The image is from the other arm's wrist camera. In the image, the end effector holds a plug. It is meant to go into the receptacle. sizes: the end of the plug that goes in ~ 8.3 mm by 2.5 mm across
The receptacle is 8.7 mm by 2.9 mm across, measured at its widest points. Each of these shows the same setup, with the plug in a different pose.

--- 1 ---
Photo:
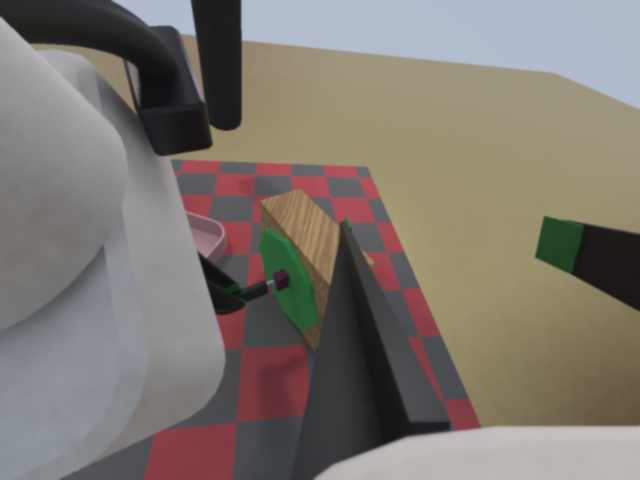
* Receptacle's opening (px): [275, 282]
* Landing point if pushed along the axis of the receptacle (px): [276, 282]
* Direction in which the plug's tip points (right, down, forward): [0.83, -0.30, 0.47]

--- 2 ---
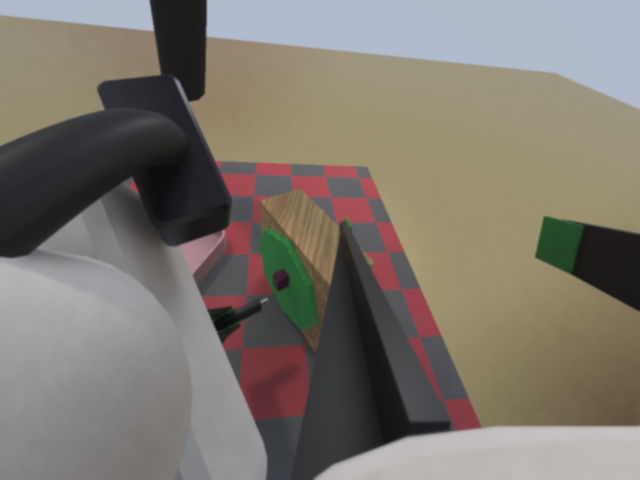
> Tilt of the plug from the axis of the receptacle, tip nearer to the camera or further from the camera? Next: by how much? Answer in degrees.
0 deg
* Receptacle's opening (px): [275, 282]
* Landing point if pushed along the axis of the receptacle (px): [281, 294]
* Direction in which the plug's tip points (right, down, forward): [0.82, -0.34, 0.47]

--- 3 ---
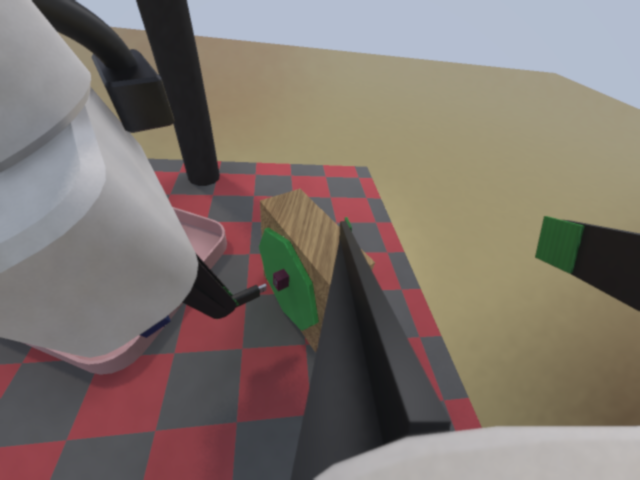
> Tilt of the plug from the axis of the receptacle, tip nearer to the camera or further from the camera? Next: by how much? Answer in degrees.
0 deg
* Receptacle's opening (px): [275, 282]
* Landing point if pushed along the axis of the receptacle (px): [275, 282]
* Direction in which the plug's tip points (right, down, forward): [0.82, -0.34, 0.47]

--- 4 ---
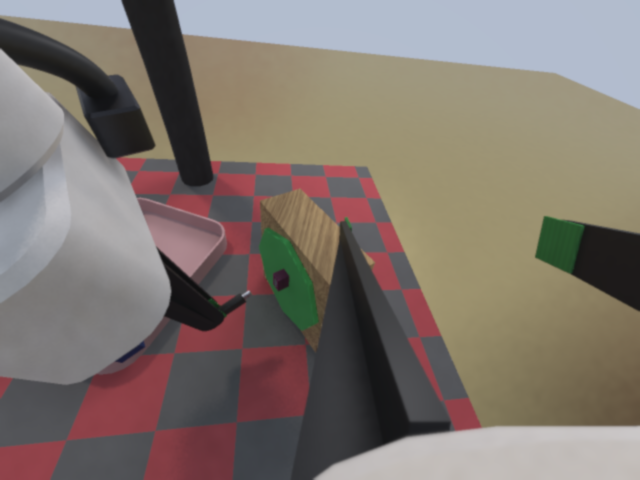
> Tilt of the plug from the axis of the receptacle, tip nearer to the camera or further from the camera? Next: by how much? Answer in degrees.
Nearer, 14 deg
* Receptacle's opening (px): [275, 282]
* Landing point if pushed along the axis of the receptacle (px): [273, 282]
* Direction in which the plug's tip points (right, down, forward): [0.81, -0.53, 0.25]

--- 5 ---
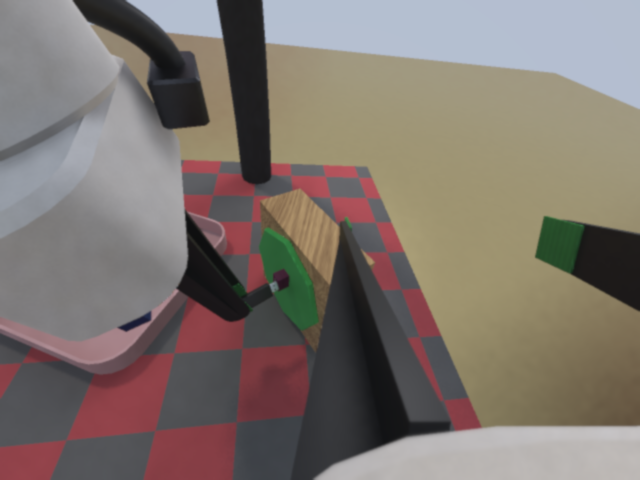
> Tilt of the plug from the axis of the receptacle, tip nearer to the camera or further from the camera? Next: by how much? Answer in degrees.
Further, 2 deg
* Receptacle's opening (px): [275, 282]
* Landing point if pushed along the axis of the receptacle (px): [277, 285]
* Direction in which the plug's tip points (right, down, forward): [0.77, -0.39, 0.50]

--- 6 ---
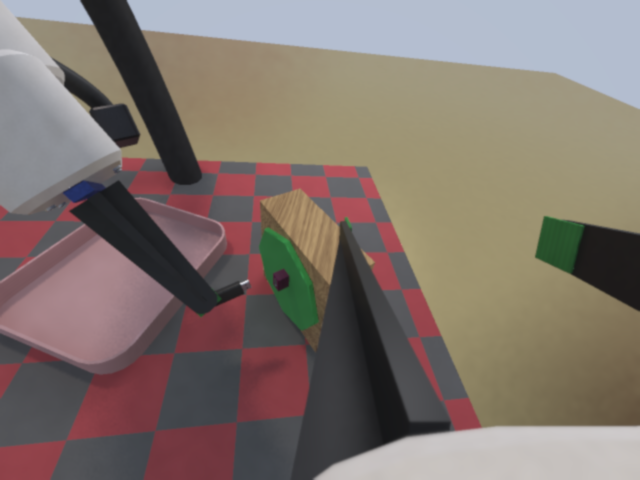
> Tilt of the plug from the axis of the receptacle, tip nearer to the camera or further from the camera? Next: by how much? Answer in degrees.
Nearer, 14 deg
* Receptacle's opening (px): [275, 282]
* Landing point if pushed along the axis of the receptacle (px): [272, 273]
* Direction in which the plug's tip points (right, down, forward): [0.89, -0.38, 0.25]
